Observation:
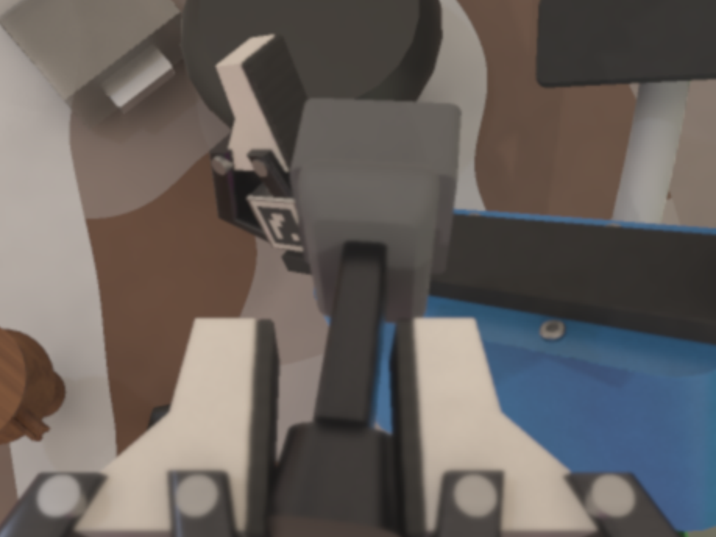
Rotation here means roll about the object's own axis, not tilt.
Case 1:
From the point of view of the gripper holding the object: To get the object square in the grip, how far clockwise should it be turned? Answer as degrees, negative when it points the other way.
4
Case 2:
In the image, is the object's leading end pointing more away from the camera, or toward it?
away
